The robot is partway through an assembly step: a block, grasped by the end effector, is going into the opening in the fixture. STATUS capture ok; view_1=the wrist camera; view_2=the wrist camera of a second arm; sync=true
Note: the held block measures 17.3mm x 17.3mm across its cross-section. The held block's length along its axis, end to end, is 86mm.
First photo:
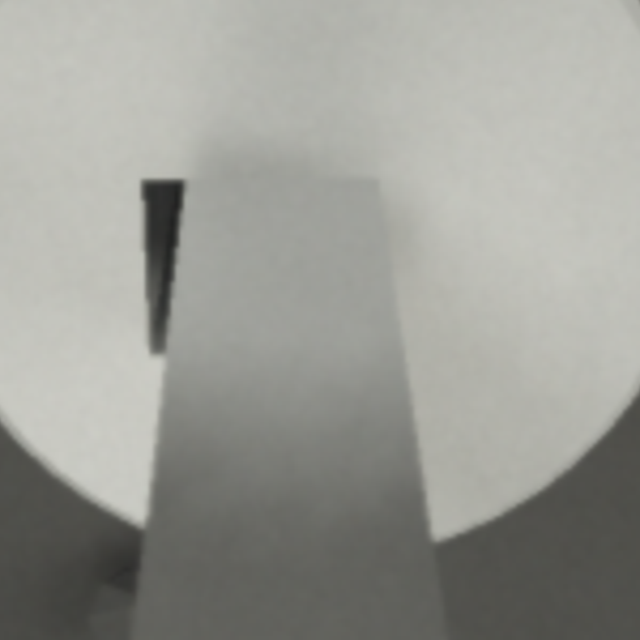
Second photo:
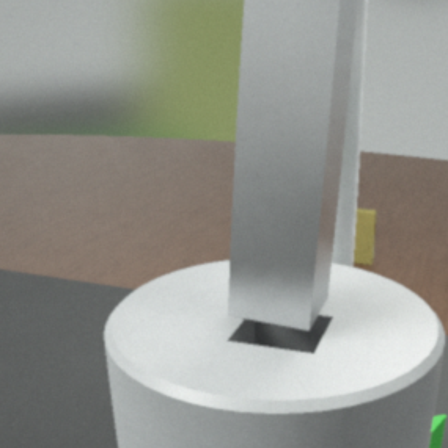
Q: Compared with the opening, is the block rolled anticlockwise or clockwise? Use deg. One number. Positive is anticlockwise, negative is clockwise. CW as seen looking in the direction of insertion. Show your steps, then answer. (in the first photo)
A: Across its tip, its midline runs from [189, 263] to [377, 261]
Matched to the opening, that would run from [189, 263] to [377, 261]
So it's rolled about 0°
Answer: 0

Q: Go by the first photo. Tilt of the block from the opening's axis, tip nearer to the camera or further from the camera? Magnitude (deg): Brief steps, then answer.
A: Tip at [283, 262]
50 mm back along its center line: [288, 583]
If it were straight, that would be at [286, 548]
The difference has a component of 35.1 px further from the camera
At about 12.65 px/mm, that's 35.1 / 12.65 = 2.8 mm
Its rear end leans asin(2.8 / 50) = 3° that way, so its tip points nearer to the camera
Answer: 3 degrees nearer

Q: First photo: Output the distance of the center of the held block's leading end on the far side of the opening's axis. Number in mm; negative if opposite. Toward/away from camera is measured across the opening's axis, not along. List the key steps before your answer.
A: The first photo: tip at [283, 262], opening at [240, 269]
The second photo: tip at [279, 307], opening at [282, 328]
Let g be the gap along the axis, d the offset away from the first photo's camera, and s the offset to the right in the first photo
s ≈ 4.0 mm
In the first photo it looks -0.8 mm out along the axis: 0.38 g + 0.92 d - 0.03 s = -0.8
In the second photo it looks 4.5 mm out along the axis: 0.9 g - 0.13 d + 0.42 s = 4.5
Solving: g = 2.9 mm, d = -1.9 mm
Answer: -1.9

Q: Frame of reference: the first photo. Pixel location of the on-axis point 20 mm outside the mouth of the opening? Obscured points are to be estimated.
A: [236, 360]

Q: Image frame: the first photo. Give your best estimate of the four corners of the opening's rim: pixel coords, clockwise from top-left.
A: [141, 179], [336, 177], [336, 354], [148, 356]

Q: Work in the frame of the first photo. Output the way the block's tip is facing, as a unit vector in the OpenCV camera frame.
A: [-0.02, -0.32, 0.95]

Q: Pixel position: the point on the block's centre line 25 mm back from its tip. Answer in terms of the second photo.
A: [288, 194]

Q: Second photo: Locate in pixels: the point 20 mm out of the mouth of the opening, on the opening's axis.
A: [283, 237]

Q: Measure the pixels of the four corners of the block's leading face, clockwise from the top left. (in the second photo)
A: [254, 286], [327, 299], [309, 331], [227, 316]

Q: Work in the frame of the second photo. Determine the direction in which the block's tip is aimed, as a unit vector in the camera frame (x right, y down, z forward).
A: [-0.07, 0.90, 0.42]

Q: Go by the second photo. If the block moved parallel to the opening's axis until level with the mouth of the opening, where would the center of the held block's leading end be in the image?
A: [279, 319]

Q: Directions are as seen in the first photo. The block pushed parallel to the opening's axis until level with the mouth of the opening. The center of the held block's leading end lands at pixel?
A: [283, 251]

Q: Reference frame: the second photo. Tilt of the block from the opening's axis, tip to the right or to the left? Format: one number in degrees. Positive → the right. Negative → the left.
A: -3
